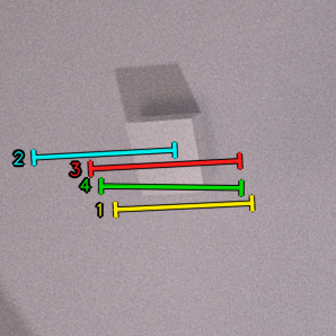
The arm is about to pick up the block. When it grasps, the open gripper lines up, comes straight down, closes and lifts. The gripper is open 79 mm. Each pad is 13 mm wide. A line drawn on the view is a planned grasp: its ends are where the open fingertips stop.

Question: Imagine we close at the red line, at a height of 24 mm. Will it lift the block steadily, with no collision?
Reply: No
